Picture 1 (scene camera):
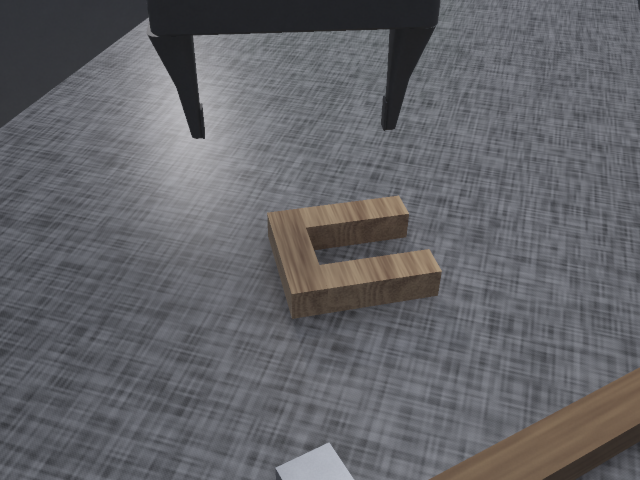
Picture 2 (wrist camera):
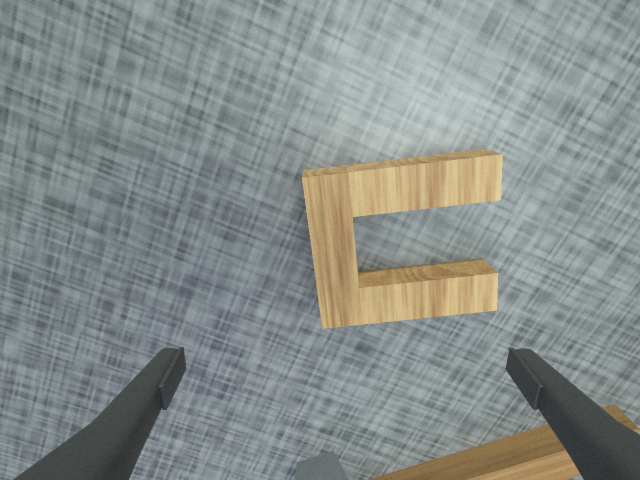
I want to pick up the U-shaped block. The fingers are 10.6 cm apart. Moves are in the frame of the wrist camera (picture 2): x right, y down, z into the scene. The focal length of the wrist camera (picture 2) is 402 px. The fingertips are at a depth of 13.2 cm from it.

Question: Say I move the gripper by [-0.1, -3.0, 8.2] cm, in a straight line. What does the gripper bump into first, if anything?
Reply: Nothing

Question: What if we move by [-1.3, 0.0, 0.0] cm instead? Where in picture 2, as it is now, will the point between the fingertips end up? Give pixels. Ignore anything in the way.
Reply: [308, 357]

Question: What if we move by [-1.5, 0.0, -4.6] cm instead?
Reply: [293, 421]

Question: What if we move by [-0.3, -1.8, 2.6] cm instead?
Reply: [335, 292]

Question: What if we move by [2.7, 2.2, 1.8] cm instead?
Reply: [414, 402]

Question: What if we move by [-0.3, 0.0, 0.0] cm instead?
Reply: [336, 357]

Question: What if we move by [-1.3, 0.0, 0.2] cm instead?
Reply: [306, 356]

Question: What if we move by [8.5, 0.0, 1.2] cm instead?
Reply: [582, 348]

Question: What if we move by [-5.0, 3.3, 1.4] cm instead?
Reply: [206, 438]
